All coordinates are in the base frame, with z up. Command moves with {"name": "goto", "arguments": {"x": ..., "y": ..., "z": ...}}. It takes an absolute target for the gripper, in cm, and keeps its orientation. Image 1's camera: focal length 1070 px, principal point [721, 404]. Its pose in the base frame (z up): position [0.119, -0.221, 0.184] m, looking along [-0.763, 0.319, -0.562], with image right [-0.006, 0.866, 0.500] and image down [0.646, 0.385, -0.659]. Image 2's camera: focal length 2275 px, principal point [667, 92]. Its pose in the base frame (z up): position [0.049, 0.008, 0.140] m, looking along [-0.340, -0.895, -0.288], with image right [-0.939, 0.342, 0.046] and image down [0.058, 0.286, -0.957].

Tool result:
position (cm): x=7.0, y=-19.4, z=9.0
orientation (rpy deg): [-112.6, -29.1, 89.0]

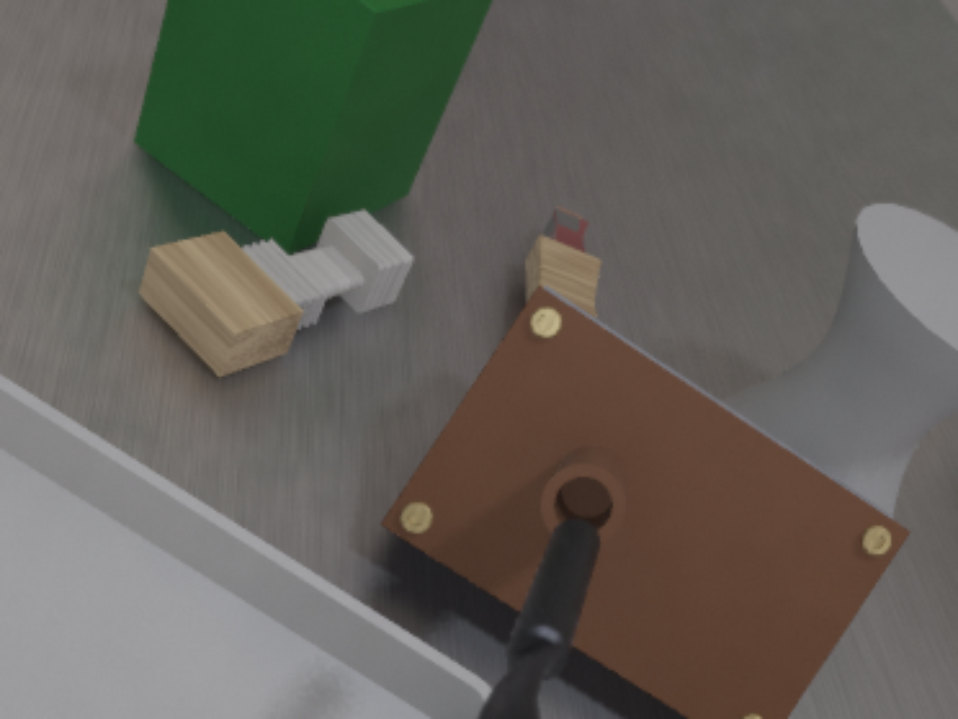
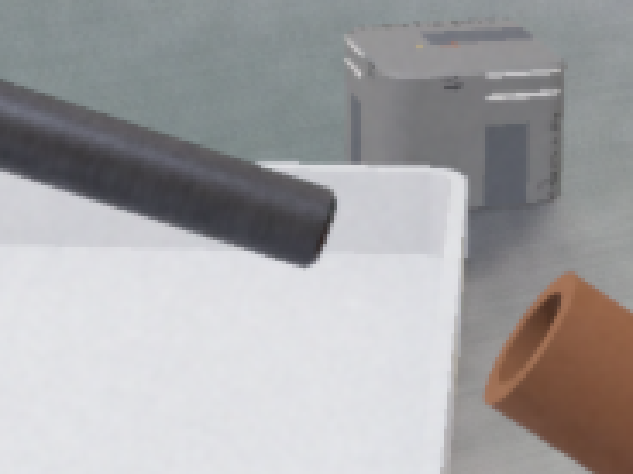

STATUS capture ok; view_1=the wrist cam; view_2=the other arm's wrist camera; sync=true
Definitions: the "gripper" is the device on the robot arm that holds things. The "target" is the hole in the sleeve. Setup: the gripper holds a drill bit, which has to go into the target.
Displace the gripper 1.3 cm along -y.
{"name": "goto", "arguments": {"x": 7.0, "y": -20.7, "z": 9.0}}
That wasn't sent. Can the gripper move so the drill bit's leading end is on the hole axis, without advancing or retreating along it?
{"name": "goto", "arguments": {"x": 6.9, "y": -19.5, "z": 9.2}}
